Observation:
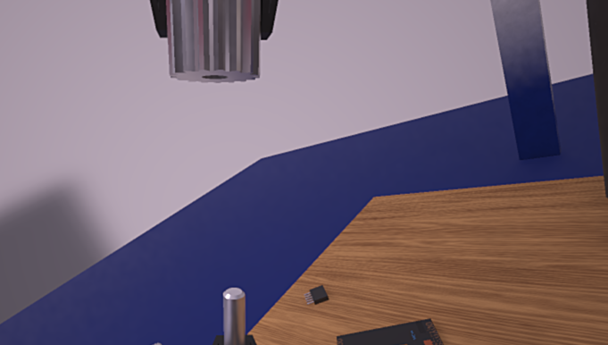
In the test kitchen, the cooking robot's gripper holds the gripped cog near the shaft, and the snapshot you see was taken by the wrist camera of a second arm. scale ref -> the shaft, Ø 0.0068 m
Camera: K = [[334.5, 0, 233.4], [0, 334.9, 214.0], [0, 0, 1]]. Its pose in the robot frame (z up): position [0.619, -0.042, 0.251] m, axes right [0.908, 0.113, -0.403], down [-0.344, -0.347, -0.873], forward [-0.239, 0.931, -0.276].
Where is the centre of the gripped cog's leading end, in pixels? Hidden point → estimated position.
(215, 77)
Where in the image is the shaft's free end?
(233, 291)
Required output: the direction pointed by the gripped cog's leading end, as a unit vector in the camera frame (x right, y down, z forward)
[0.00, 0.97, 0.25]
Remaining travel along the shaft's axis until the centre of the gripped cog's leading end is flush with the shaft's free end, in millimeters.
63 mm
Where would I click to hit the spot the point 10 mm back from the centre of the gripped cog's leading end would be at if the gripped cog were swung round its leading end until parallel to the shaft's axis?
(214, 36)
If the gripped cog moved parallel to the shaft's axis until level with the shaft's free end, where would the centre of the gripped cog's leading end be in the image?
(219, 291)
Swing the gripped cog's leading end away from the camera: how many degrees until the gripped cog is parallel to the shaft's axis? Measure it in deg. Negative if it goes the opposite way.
0
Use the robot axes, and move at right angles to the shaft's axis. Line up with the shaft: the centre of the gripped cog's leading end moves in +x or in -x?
+x
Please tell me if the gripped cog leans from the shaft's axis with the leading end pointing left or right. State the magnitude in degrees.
0°
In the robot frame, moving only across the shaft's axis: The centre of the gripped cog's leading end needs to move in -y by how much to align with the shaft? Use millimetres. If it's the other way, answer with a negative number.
0
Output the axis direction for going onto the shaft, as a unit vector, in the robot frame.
[-0.38, -0.10, -0.92]
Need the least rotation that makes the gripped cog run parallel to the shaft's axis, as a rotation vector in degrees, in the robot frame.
[0, 0, 0]
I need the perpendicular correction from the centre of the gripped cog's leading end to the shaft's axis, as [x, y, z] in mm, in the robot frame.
[4.2, 0.2, -1.8]
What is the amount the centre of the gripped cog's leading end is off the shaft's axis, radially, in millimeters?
5
